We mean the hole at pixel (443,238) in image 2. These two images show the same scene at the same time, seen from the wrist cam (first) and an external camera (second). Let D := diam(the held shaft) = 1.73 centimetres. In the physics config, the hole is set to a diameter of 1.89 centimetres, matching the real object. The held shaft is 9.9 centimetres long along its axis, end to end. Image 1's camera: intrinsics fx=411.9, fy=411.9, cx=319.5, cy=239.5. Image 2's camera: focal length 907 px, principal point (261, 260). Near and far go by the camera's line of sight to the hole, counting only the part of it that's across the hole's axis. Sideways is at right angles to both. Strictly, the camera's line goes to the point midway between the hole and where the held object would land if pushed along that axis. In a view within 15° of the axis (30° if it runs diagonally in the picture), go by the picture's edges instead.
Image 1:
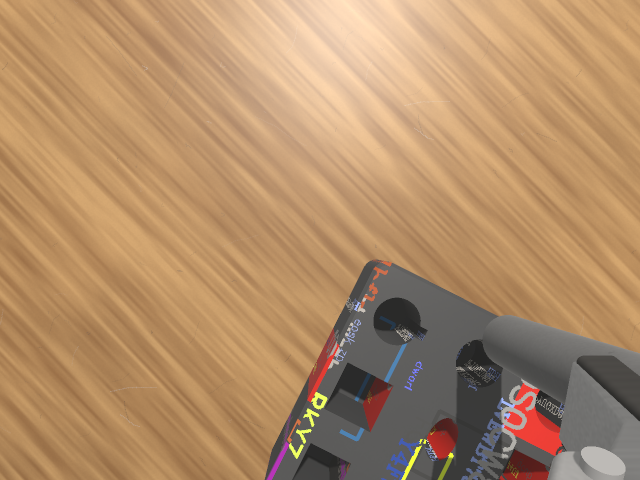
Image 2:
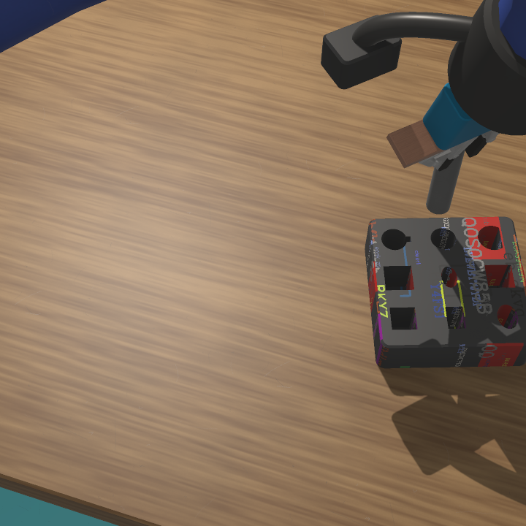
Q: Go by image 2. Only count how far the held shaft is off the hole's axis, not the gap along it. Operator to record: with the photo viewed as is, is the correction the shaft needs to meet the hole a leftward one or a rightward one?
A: Rightward

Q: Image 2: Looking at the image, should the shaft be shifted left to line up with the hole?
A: No

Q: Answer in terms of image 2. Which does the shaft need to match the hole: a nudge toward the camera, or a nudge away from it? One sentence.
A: It needs a nudge toward the camera.
